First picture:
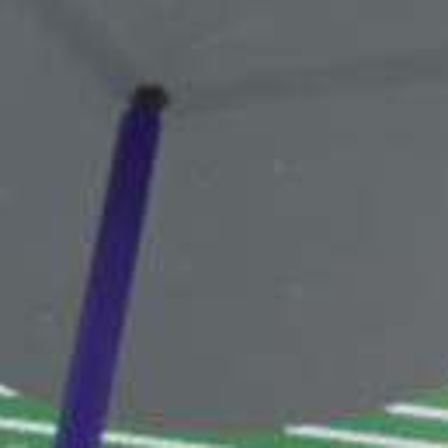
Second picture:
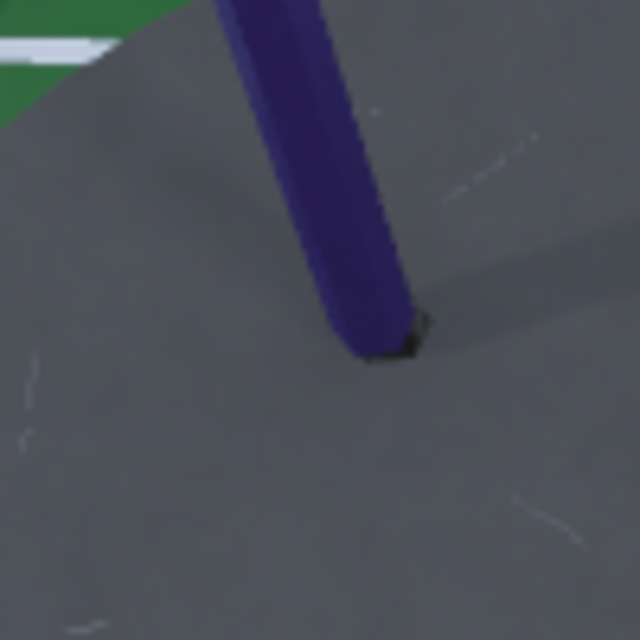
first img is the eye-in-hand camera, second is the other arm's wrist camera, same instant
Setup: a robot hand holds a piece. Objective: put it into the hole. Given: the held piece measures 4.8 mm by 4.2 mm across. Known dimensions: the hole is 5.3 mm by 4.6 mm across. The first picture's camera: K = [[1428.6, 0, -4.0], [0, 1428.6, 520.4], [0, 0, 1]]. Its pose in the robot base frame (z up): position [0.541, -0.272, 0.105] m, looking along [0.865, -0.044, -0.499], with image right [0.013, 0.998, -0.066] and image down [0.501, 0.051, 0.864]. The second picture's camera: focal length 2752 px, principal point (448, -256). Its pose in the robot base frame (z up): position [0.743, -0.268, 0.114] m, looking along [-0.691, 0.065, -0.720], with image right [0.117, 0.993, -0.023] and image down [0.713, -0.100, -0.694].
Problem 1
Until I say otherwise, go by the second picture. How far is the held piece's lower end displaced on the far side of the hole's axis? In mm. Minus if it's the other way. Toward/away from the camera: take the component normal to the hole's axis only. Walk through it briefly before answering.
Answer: The second picture: leading end at (374, 323), hole at (386, 325)
The first picture: leading end at (142, 117), hole at (149, 100)
Let g be the gap along the axis, d the offset away from the second picture's camera, and s the offset to the right in the second picture
s ≈ -0.7 mm
In the second picture it looks 0.2 mm out along the axis: 0.53 g + 0.85 d = 0.2
In the first picture it looks 1.9 mm out along the axis: 0.69 g - 0.72 d + 0.07 s = 1.9
Solving: g = 1.9 mm, d = -0.9 mm
=> -0.9
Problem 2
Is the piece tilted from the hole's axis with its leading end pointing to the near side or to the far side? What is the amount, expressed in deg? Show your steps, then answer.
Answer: Leading end at (374, 323)
20 mm back along its center line: (307, 125)
If it were straight, that would be at (357, 106)
The difference has a component of 12.1 px to the near side
At about 16.27 px/mm, that's 12.1 / 16.27 = 0.7 mm
Its tail end leans asin(0.7 / 20) = 2° that way, so its leading end points to the far side
=> 2° to the far side
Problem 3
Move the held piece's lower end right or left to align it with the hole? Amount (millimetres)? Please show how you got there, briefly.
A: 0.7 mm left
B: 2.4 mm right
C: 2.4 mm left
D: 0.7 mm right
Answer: Leading end at (374, 323), hole at (386, 325)
Gap along the axis ≈ 1.8 mm
Pushed straight in, it lands at (375, 341)
Its miss has a component of 12.0 px left
Scale that way ≈ 17.93 px/mm
Offset = 12.0 / 17.93 = 0.7 mm
=> D
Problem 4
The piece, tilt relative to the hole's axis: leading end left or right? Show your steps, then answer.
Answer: Leading end at (374, 323)
20 mm back along its center line: (307, 125)
If it were straight, that would be at (357, 106)
The difference has a component of 51.1 px left
At about 20.06 px/mm, that's 51.1 / 20.06 = 2.5 mm
Its tail end leans asin(2.5 / 20) = 7° that way, so its leading end points right
=> right
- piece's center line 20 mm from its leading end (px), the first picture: (115, 253)
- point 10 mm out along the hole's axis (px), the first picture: (148, 165)
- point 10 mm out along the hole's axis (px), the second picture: (379, 223)
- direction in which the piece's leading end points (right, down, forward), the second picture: [0.15, 0.65, 0.74]
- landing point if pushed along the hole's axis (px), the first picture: (142, 106)
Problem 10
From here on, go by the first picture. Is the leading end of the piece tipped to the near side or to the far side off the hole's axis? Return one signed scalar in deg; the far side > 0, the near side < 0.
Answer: -1
